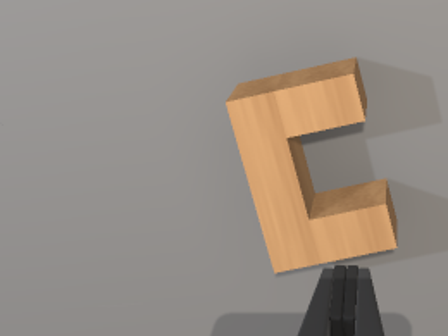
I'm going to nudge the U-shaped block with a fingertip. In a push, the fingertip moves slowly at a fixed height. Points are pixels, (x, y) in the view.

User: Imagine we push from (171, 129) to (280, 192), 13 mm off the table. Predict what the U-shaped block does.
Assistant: It slides, and turns counterclockwise by about 15° (seen from above).
